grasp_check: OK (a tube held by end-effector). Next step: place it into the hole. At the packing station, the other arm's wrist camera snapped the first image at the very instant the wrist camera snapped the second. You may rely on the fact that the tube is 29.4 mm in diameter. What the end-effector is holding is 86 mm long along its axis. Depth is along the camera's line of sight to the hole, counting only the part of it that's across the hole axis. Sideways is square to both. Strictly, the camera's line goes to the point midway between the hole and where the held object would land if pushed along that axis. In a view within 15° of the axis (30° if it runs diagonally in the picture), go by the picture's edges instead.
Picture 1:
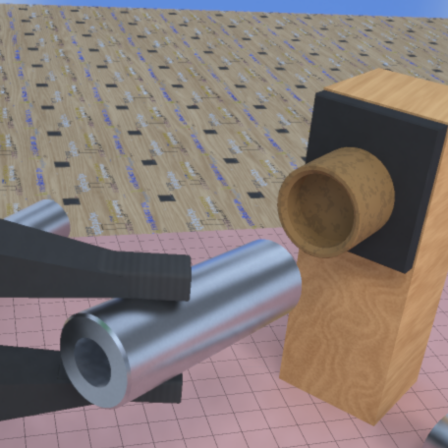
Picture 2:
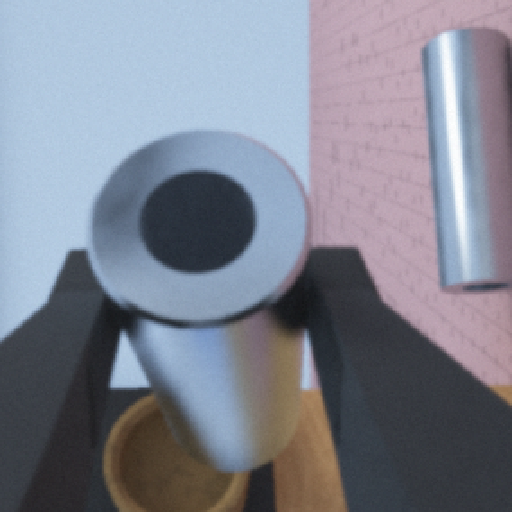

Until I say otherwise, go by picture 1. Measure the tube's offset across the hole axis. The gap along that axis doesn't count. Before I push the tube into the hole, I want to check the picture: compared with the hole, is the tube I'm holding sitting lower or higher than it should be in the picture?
lower

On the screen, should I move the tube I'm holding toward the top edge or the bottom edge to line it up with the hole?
top

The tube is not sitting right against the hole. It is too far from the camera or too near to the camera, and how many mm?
Too far from the camera, by 8.2 mm.

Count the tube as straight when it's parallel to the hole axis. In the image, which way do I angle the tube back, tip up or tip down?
Tip up

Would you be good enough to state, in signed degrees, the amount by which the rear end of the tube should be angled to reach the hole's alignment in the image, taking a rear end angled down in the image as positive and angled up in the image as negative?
+4°
